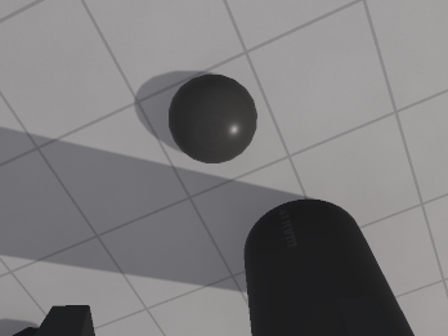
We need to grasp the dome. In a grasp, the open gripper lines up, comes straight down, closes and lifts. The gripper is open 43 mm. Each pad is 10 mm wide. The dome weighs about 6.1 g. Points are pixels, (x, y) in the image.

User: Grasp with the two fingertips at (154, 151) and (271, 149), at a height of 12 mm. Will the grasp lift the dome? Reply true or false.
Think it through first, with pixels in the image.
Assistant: Way in: clear.
The fingers overlap it by 5 mm from their tips.
They meet a corner or a slope.
That's too steep for friction to hold.
Answer: false
